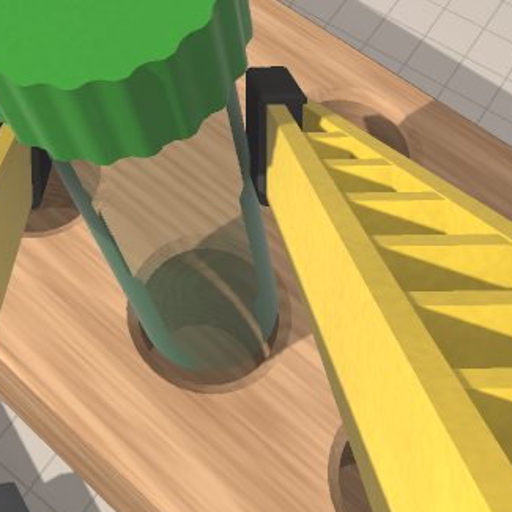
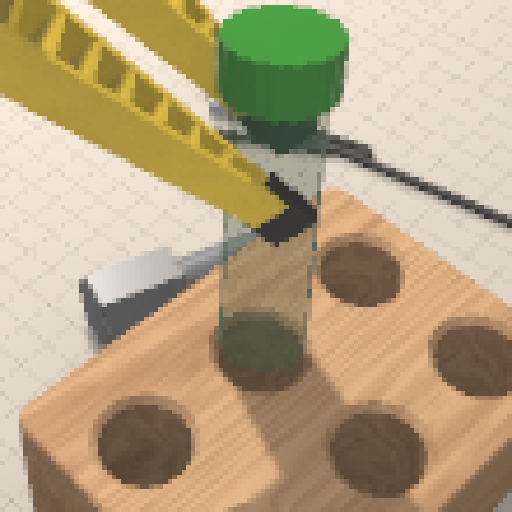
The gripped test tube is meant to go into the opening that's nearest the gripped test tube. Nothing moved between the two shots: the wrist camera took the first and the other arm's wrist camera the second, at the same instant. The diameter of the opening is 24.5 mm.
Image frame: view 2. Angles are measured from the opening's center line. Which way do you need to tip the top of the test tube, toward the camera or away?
toward
